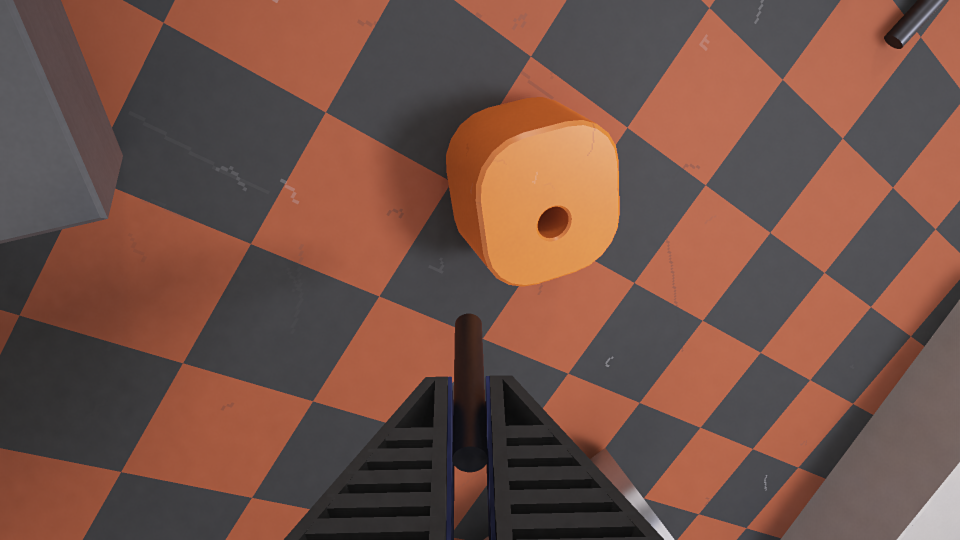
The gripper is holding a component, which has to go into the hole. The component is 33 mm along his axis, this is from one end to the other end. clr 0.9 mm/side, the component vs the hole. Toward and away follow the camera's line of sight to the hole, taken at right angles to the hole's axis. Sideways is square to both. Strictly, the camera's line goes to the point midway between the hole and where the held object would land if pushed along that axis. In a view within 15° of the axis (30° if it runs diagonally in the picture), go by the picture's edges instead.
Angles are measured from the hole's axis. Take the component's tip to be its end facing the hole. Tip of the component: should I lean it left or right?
Left.

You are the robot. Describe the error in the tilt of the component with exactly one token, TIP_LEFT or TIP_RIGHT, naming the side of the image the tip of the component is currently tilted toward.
TIP_RIGHT

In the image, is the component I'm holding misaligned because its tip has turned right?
Yes

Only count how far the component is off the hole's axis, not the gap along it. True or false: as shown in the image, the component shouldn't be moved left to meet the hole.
True

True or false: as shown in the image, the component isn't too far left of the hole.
False

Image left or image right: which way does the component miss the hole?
Image left
